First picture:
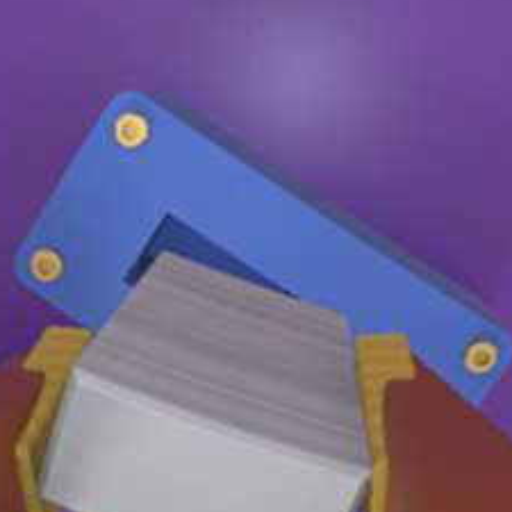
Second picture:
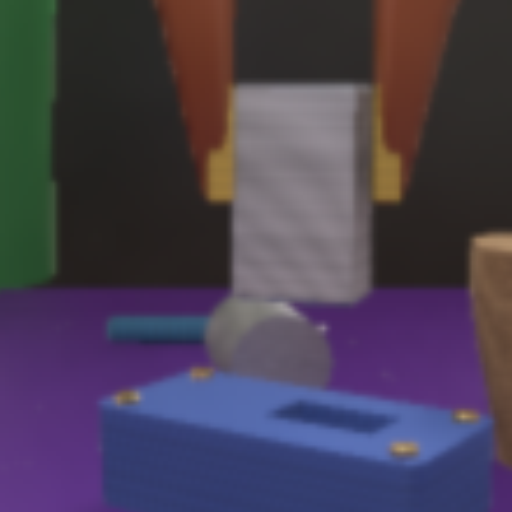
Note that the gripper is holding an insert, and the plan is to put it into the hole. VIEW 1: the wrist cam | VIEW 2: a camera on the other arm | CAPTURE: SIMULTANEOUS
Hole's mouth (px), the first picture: (210, 290)
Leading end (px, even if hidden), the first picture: (238, 327)
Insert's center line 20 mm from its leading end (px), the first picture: (223, 387)
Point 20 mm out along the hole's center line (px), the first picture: (193, 329)
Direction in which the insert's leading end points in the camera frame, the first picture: [0.00, -0.02, 1.00]
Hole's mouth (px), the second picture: (333, 416)
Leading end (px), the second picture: (302, 298)
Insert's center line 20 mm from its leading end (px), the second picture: (303, 198)
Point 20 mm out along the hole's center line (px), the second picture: (334, 322)
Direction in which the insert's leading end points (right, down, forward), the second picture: [-0.02, 0.98, 0.20]
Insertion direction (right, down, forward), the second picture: [-0.02, 0.98, 0.20]
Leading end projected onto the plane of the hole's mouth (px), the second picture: (301, 419)
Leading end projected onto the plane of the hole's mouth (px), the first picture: (251, 277)

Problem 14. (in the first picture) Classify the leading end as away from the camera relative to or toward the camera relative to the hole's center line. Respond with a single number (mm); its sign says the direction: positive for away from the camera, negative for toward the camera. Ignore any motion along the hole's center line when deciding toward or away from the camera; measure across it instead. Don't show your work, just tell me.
-4.3

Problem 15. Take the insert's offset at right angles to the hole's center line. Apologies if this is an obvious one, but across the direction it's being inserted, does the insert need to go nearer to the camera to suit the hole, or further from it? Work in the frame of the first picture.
further

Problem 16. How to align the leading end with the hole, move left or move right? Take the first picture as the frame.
Left

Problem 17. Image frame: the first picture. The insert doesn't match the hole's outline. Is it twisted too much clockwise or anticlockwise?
anticlockwise

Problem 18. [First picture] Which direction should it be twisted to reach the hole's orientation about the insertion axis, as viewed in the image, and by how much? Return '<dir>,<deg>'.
clockwise,13.7

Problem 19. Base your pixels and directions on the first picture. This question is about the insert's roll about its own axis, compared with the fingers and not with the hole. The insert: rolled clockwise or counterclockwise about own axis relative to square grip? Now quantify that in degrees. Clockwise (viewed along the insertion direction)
20.1 degrees clockwise
